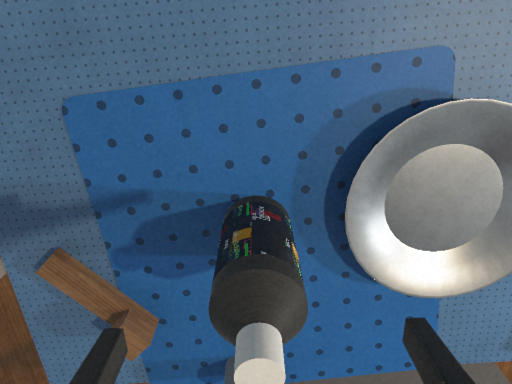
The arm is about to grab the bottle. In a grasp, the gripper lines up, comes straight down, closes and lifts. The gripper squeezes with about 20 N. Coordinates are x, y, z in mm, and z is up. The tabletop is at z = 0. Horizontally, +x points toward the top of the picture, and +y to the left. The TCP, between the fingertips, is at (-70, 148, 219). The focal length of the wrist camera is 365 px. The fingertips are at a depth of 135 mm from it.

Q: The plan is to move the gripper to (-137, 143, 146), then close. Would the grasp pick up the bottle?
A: Yes
